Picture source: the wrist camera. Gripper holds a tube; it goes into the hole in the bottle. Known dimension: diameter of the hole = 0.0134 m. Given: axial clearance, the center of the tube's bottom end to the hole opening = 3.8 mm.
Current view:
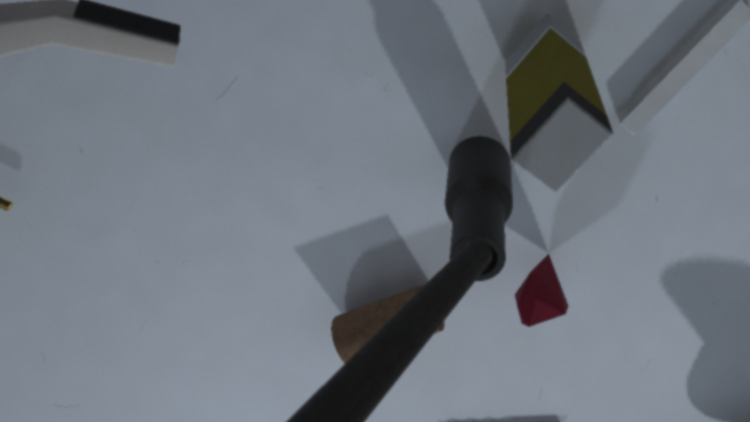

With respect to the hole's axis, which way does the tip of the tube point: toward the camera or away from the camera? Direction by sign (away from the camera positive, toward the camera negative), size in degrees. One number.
+20

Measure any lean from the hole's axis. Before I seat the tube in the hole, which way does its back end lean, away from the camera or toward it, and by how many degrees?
Toward the camera, by 20 degrees.

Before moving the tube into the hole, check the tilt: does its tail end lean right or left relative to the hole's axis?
left

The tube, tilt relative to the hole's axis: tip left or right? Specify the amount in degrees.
right, 11°

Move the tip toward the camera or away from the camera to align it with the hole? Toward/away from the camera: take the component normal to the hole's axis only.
away

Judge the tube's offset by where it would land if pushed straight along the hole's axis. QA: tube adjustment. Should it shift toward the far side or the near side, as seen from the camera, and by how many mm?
Far side, 4.3 mm

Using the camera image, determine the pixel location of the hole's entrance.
x=477, y=258

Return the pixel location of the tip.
x=477, y=254

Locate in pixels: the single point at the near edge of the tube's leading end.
x=478, y=239

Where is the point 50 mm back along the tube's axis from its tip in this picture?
x=438, y=297

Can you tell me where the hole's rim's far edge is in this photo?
x=477, y=275

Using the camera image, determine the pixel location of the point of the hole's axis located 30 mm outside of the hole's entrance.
x=476, y=315

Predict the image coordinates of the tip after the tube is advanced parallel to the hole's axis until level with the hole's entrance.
x=477, y=247
